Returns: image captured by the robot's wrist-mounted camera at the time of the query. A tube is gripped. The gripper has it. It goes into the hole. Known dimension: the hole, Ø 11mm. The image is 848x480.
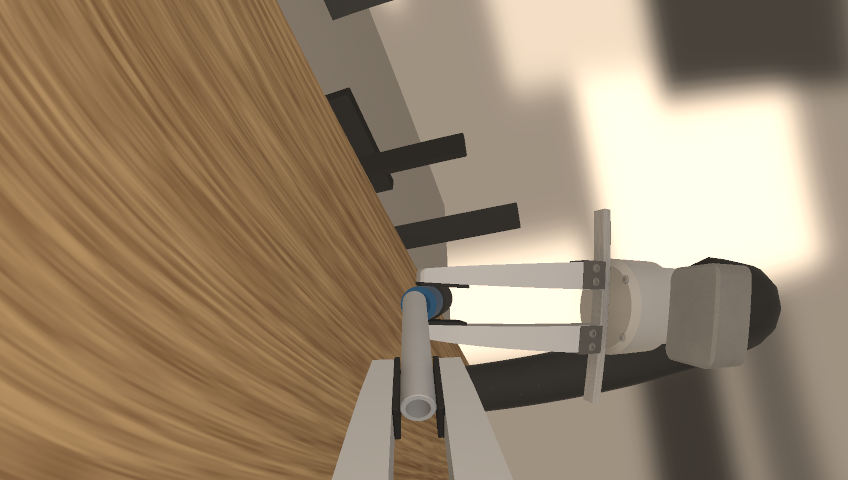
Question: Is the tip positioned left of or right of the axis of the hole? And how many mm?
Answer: right, 1 mm
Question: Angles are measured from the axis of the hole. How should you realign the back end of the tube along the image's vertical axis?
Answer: Tilt it up
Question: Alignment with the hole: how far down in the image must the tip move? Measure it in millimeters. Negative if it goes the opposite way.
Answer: 2
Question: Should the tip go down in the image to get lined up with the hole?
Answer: yes
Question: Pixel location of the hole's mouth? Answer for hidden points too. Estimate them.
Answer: (418, 304)
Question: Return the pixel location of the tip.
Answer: (414, 301)
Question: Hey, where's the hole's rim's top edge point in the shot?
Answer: (418, 293)
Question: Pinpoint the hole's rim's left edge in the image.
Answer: (407, 304)
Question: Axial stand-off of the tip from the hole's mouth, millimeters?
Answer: Unclear from nearly end-on: roughly 6 to 26 mm. A side view would help.
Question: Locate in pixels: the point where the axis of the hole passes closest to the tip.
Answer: (413, 306)
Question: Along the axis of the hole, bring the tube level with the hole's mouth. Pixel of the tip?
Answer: (419, 300)
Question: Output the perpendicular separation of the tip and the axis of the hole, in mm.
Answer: 2 mm
